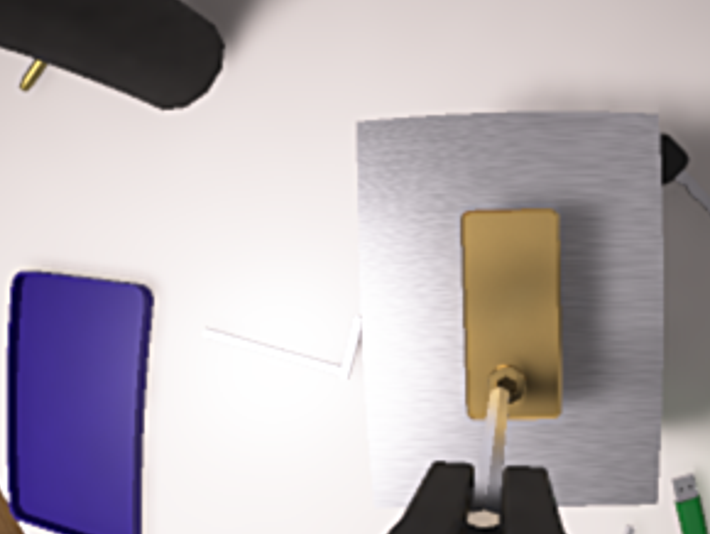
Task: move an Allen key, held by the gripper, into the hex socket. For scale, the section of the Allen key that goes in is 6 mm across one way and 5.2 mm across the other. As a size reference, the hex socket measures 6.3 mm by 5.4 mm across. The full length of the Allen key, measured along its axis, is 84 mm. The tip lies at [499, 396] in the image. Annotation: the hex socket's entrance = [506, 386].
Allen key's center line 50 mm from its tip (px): [491, 463]
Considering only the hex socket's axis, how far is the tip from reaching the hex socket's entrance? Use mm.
Can't tell exactly when looking along the axis: roughly 0 to 7 mm. A side view would help.
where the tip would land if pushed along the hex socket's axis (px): [499, 395]
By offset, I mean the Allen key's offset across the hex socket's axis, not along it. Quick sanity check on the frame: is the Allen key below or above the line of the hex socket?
Below
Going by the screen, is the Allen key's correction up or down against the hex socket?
The correction is up on the screen.
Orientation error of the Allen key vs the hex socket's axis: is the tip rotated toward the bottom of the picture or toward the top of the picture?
up
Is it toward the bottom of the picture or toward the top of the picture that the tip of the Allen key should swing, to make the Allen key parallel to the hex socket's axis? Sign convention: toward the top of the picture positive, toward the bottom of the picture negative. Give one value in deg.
-7.1
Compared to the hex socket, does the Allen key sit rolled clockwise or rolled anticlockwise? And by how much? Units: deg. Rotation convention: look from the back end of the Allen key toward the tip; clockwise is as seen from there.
Hard to tell from this view: somewhere between 17.0° clockwise and 11.0° anticlockwise. A closer look or another angle would help.
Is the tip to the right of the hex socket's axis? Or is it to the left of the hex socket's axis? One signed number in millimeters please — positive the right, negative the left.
-1.8
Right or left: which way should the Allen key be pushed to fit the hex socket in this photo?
It should be pushed to the right.
